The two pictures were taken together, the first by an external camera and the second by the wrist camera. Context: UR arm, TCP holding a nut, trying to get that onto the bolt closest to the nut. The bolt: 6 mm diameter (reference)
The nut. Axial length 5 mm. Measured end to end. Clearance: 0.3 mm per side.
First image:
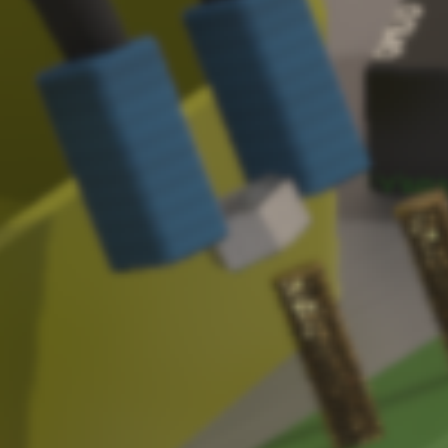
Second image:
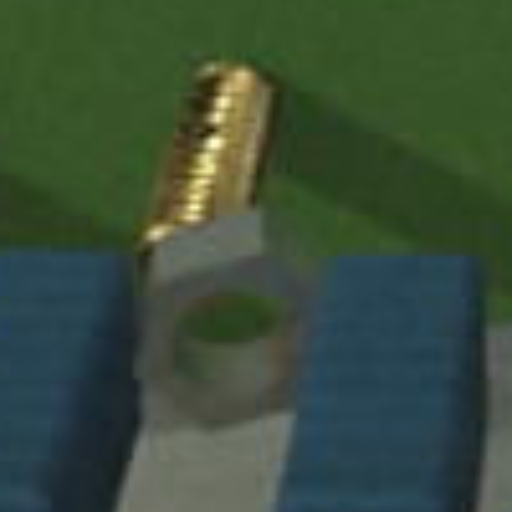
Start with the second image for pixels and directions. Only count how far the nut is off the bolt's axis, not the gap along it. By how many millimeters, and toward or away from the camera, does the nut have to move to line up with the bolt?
2.1 mm away from the camera.
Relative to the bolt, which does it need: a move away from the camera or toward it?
away
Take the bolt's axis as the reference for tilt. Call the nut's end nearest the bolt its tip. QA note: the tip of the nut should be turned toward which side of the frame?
Right
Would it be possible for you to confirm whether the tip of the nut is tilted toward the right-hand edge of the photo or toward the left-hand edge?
It is tilted toward the left-hand edge.
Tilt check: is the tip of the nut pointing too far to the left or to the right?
left
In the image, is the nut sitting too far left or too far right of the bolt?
Right
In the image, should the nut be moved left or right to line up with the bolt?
Left
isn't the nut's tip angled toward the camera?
no
